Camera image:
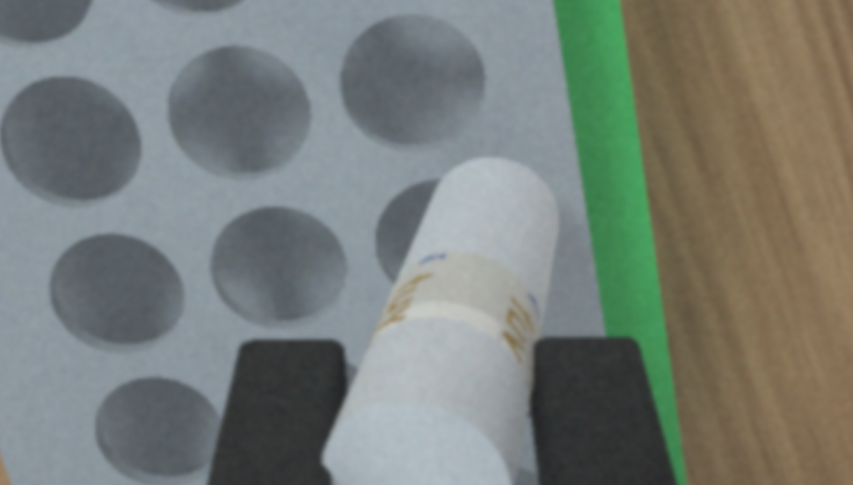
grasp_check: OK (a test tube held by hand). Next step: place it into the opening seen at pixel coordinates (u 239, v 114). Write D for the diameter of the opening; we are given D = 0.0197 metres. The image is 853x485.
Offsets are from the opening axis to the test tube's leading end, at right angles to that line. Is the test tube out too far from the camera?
Yes

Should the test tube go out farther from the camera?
No

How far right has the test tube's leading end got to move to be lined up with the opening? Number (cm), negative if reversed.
-3.52

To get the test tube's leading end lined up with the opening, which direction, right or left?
left
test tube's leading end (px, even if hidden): (495, 213)
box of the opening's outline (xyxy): [168, 45, 311, 180]
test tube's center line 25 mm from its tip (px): (464, 318)
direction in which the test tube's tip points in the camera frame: [0.21, -0.29, 0.93]
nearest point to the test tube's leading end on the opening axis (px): (222, 149)
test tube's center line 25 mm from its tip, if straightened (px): (507, 321)
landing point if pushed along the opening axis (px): (490, 173)
